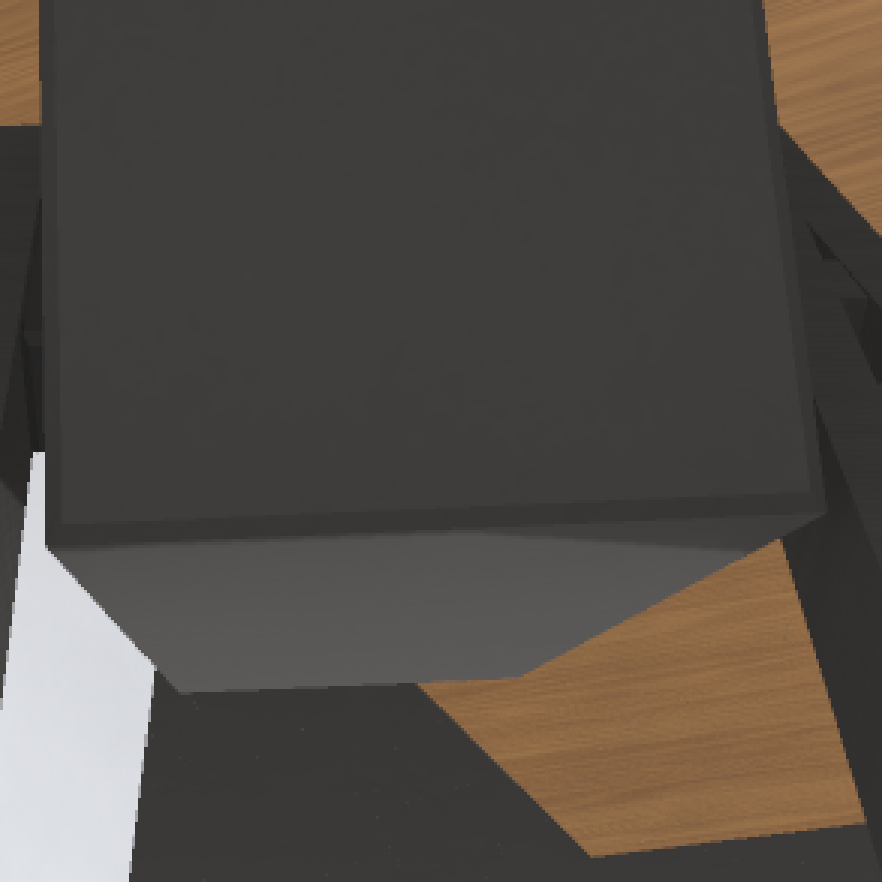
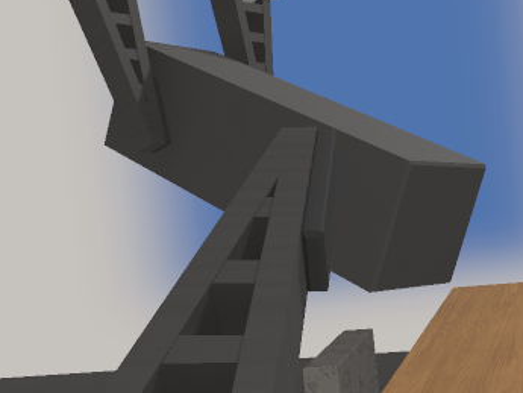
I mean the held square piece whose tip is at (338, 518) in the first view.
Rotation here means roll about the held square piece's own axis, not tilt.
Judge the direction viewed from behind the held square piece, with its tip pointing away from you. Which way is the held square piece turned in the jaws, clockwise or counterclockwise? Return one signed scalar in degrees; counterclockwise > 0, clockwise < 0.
2.1

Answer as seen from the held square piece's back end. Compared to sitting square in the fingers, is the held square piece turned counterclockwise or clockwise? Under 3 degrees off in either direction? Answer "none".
none

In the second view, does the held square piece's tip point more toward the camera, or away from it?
Toward
